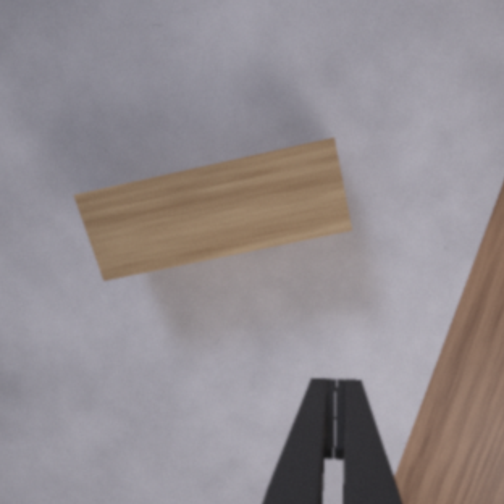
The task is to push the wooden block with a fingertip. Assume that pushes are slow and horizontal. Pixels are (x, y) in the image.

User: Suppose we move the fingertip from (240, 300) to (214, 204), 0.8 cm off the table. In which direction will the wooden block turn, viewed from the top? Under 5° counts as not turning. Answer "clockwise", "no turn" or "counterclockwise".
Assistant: clockwise
